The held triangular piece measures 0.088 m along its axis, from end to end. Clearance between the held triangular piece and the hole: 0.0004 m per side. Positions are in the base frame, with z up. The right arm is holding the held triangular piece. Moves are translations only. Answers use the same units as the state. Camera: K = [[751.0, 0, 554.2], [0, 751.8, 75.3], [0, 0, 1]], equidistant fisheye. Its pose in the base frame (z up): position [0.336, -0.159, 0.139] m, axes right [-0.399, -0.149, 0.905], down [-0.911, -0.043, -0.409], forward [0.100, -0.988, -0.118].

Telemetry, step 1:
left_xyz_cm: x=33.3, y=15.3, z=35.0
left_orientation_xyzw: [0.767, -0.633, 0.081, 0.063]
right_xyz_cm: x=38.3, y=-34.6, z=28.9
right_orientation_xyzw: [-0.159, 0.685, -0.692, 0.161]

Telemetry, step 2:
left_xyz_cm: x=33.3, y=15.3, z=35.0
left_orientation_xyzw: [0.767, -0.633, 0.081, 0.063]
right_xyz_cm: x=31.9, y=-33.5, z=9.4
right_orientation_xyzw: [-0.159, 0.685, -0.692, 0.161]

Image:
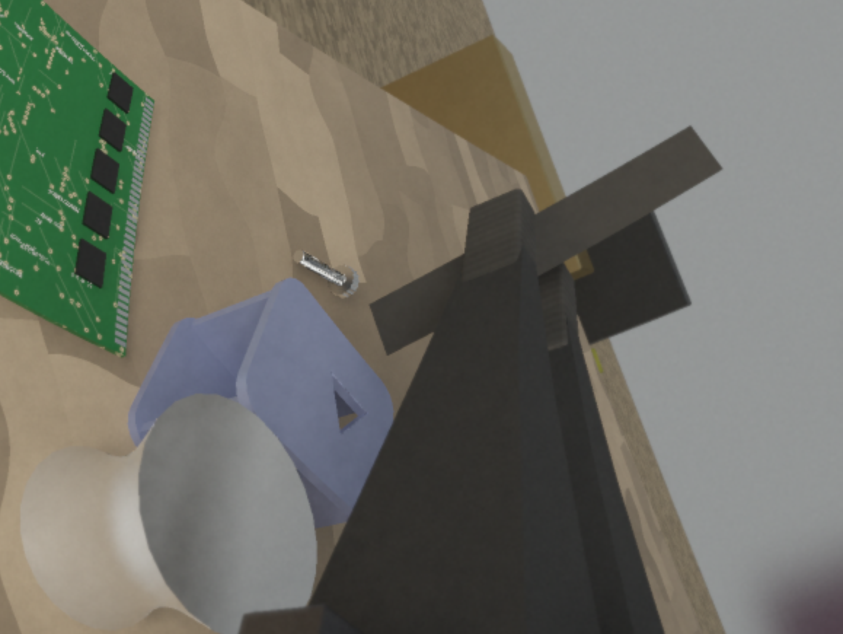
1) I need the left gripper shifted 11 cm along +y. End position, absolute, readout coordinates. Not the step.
x=33.3, y=26.3, z=35.0
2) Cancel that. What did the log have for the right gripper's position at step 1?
x=38.3, y=-34.6, z=28.9
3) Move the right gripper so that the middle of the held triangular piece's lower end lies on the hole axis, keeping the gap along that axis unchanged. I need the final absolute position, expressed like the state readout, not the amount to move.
x=30.5, y=-33.4, z=9.4
